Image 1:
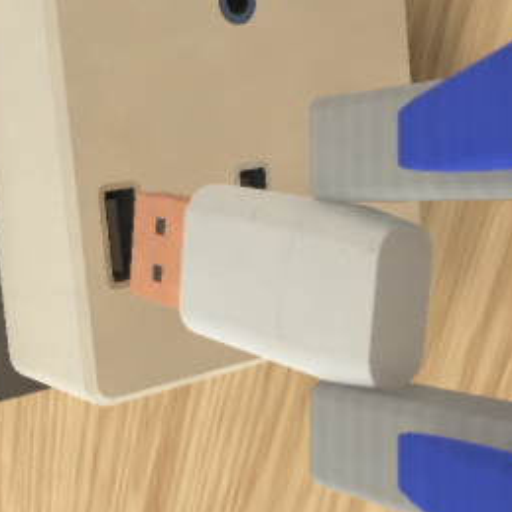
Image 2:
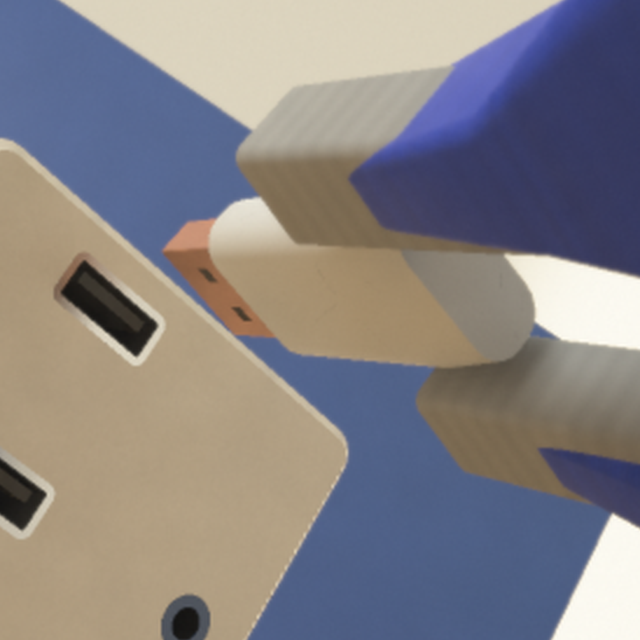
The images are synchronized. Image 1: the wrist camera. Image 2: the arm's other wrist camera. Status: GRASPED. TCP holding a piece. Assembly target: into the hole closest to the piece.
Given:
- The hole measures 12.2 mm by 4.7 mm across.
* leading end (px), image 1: (147, 242)
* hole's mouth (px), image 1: (123, 234)
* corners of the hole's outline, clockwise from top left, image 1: (103, 191), (134, 186), (143, 277), (113, 283)
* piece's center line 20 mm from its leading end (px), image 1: (256, 270)
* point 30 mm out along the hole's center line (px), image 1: (267, 251)
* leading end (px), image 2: (211, 278)
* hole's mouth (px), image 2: (110, 309)
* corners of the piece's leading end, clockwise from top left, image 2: (188, 220), (260, 304), (234, 336), (159, 251)
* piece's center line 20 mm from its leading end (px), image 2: (320, 277)
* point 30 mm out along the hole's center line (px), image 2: (265, 327)
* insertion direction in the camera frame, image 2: [-0.49, 0.02, 0.87]
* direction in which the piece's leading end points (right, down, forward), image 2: [-0.43, 0.06, 0.90]
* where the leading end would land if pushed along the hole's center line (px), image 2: (142, 274)
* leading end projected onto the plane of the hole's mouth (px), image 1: (87, 235)
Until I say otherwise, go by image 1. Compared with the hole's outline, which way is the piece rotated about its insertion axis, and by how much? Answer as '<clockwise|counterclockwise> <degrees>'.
clockwise 8
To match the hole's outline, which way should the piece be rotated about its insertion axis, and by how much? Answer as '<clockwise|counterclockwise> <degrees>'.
counterclockwise 8
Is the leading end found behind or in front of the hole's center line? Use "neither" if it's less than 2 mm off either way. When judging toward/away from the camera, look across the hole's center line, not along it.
in front
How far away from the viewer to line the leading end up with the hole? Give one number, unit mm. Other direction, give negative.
5.5
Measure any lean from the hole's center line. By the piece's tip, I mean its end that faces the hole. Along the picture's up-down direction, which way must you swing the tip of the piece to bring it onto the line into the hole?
Downward
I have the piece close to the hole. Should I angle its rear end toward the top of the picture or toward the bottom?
Top
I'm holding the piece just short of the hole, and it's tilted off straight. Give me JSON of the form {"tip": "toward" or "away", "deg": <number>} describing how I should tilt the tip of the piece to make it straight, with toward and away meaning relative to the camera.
{"tip": "away", "deg": 2}
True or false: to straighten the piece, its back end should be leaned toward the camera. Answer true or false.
true
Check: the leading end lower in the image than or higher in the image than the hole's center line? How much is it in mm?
0.6 mm lower
